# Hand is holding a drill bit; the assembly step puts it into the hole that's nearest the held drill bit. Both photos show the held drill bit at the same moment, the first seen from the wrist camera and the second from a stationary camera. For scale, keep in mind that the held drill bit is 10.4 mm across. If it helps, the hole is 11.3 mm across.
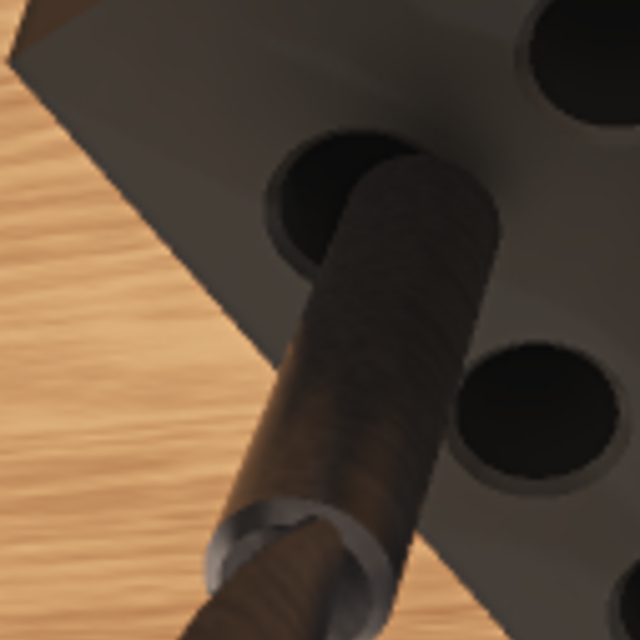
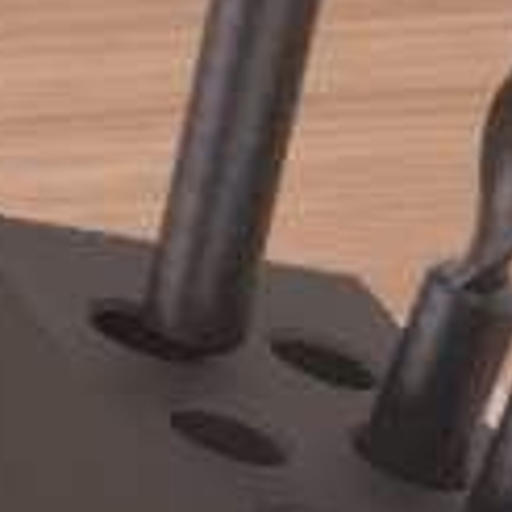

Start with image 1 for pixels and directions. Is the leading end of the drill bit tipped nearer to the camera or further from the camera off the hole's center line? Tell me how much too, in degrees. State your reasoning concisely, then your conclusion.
If it were straight, the drill bit would be seen about 31° from end-on
It's seen about 28° from end-on
Its rear end leans 31 - 28 = 3° nearer to the camera, so its leading end points further from the camera
Answer: Further, 3 degrees

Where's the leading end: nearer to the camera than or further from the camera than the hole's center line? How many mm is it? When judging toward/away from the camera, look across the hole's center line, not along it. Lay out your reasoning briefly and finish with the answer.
Image 1: leading end at (425, 218), hole at (362, 212)
Image 2: leading end at (190, 339), hole at (147, 330)
Let g be the gap along the axis, d the offset away from image 1's camera, and s the offset to the right in image 1
s ≈ 4.2 mm
In image 1 it looks 0.0 mm out along the axis: 0.51 g + 0.86 d - 0.02 s = 0.0
In image 2 it looks 0.6 mm out along the axis: 0.93 g - 0.35 d - 0.05 s = 0.6
Solving: g = 0.7 mm, d = -0.3 mm
Answer: Nearer, 0.3 mm

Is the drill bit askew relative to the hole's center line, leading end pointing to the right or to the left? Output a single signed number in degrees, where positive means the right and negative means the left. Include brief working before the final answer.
Leading end at (425, 218)
30 mm back along its center line: (343, 453)
If it were straight, that would be at (412, 485)
The difference has a component of 71.5 px to the left
At about 17.62 px/mm, that's 71.5 / 17.62 = 4.1 mm
Its rear end leans asin(4.1 / 30) = 8° that way, so its leading end points to the right
Answer: 8
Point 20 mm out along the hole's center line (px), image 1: (348, 379)
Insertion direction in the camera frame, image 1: [0.08, -0.46, 0.88]
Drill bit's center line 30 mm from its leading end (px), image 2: (256, 43)
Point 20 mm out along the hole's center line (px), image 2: (214, 145)
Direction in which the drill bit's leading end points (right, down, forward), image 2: [-0.27, 0.90, 0.35]
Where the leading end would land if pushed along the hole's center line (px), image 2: (188, 346)
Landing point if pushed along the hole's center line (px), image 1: (425, 212)
